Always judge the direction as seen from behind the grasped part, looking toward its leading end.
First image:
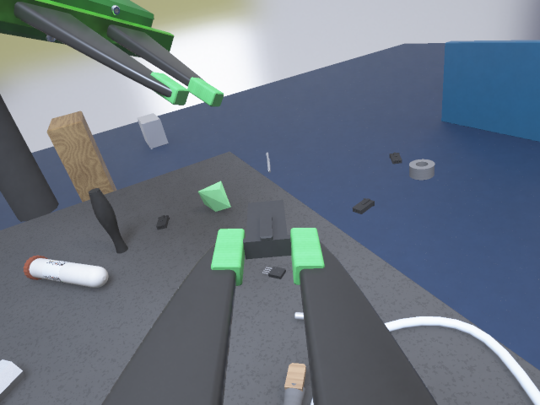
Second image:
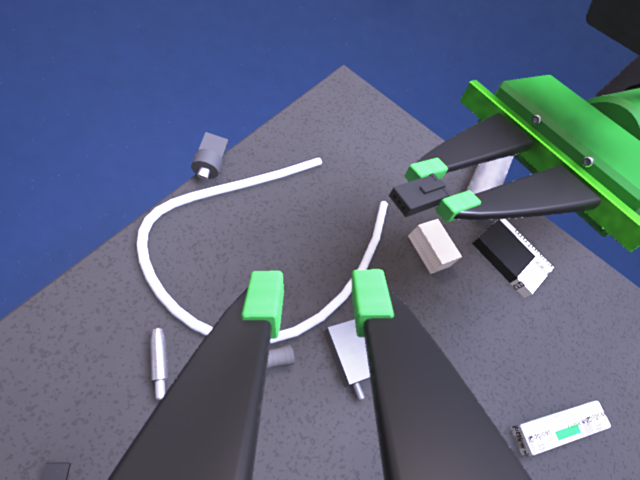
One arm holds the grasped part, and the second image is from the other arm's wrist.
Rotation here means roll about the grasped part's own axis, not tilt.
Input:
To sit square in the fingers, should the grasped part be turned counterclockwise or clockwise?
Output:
clockwise
